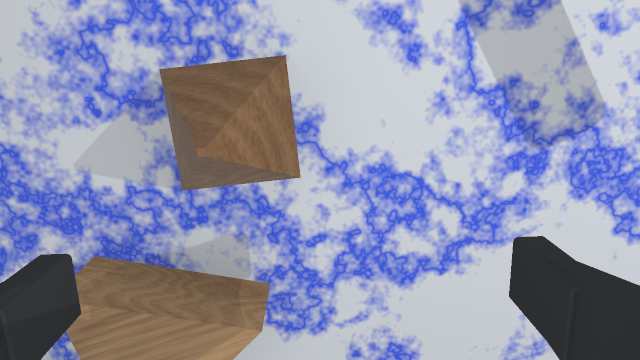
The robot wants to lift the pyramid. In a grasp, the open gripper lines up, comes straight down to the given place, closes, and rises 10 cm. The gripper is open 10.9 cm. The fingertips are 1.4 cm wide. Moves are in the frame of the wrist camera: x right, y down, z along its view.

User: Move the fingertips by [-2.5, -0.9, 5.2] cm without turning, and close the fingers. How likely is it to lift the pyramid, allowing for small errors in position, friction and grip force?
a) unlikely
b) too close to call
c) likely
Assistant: a
